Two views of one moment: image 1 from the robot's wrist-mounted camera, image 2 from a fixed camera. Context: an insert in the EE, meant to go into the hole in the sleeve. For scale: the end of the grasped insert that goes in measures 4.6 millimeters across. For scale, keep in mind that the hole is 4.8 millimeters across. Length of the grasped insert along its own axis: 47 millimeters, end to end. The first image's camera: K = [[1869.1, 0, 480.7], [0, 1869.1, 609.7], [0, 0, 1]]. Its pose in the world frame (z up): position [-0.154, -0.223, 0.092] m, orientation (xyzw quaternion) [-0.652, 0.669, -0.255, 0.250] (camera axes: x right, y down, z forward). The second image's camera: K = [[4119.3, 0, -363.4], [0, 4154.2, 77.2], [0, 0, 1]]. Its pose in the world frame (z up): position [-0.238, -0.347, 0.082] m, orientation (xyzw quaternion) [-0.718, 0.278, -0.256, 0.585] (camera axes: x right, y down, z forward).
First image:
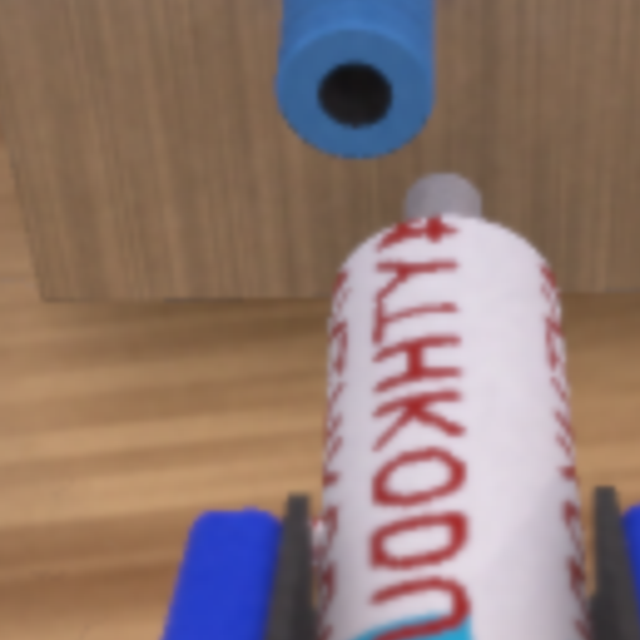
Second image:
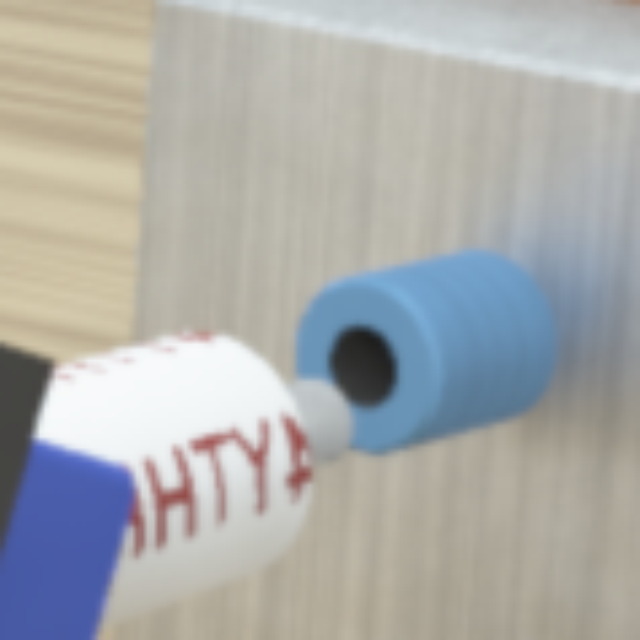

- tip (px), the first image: (442, 203)
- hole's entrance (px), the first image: (355, 95)
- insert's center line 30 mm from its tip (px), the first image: (452, 587)
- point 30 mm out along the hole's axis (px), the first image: (343, 416)
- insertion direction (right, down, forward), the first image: [-0.02, -0.74, 0.67]
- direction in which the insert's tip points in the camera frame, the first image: [-0.03, -0.77, 0.64]
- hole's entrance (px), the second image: (363, 366)
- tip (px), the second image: (318, 420)
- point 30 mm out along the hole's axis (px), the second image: (14, 454)
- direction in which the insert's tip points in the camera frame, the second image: [0.71, -0.13, 0.69]
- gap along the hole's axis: 11.5 mm
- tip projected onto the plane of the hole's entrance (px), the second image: (443, 387)
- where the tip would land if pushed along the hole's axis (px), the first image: (440, 94)

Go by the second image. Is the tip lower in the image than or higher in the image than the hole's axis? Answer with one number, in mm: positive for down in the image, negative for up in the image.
2.2

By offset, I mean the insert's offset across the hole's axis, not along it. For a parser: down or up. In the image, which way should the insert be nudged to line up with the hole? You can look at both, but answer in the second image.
up

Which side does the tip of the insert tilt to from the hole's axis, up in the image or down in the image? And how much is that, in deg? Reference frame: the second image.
up, 2°

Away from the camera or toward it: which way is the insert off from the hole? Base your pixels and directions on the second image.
toward
